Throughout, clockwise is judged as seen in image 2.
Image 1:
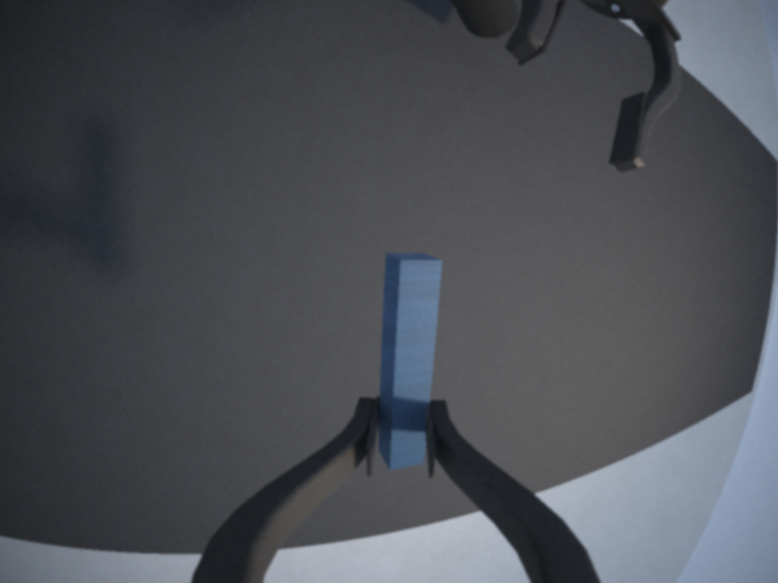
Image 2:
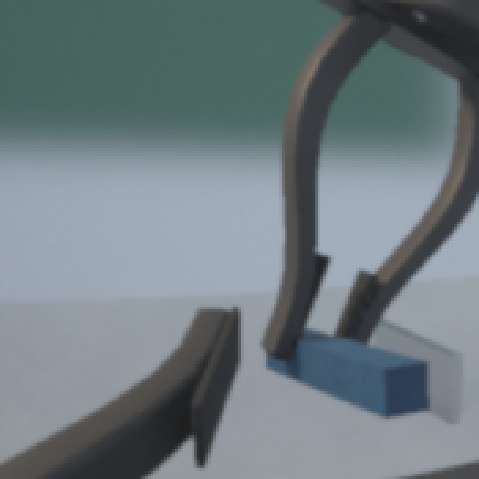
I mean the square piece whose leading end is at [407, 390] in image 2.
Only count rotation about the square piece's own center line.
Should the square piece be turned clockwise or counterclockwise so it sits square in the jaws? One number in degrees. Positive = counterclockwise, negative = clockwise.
-22
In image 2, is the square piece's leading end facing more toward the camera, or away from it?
Toward
